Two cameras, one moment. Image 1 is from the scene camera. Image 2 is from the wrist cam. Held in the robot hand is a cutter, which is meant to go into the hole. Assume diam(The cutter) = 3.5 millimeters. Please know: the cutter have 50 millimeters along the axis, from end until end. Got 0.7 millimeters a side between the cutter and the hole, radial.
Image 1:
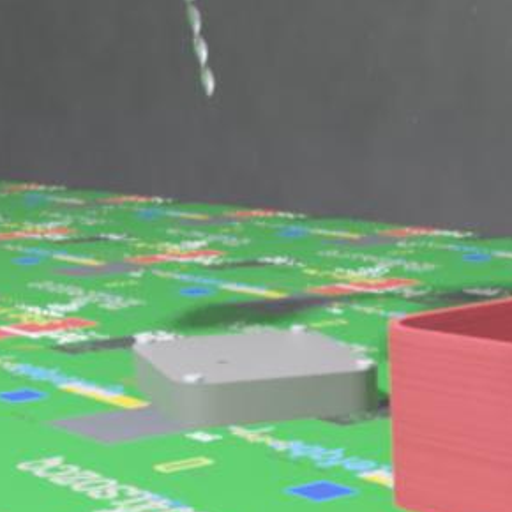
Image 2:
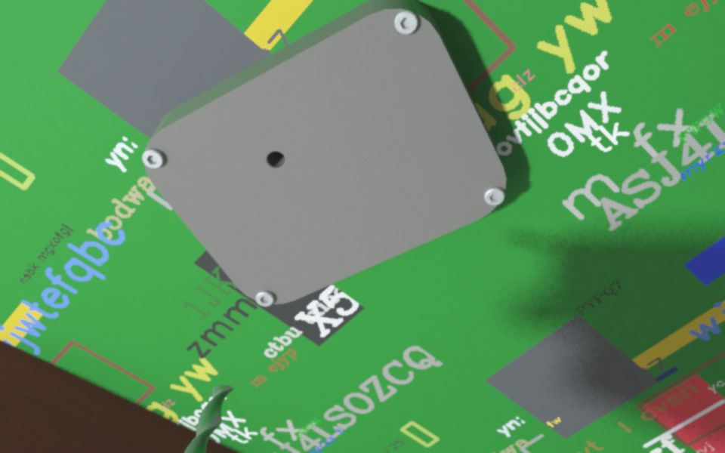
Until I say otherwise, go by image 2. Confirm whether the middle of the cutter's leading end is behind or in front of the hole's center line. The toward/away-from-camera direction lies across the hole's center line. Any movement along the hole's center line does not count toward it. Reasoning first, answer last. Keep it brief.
Image 2: leading end at (223, 388), hole at (276, 160)
Image 1: leading end at (210, 95), hole at (224, 361)
Let g be the gap along the axis, d the offset away from image 2's camera, and s the offset to the right in image 2
s ≈ 0.2 mm
In image 2 it looks 38.7 mm out along the axis: 0.47 g + 0.88 d = 38.7
In image 1 it looks 79.7 mm out along the axis: 0.98 g - 0.09 d + 0.15 s = 79.7
Solving: g = 81.3 mm, d = 0.5 mm
Final answer: Behind
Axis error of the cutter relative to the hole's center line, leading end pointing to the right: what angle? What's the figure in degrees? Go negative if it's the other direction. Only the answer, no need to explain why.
6
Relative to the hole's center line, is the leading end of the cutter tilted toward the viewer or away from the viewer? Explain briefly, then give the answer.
If it were straight, the cutter would be seen about 48° from end-on
It's seen about 41° from end-on
Its back end leans 48 - 41 = 7° toward the viewer, so its leading end points away from the viewer
Final answer: Away
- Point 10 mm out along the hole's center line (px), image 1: (222, 330)
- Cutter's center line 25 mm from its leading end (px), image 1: (191, 8)
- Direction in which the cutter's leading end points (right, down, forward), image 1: [0.17, 0.92, 0.35]
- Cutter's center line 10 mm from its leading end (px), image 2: (206, 430)
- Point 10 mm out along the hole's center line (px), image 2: (271, 178)
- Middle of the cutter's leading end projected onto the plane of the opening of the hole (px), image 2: (276, 162)
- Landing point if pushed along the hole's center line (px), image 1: (226, 361)
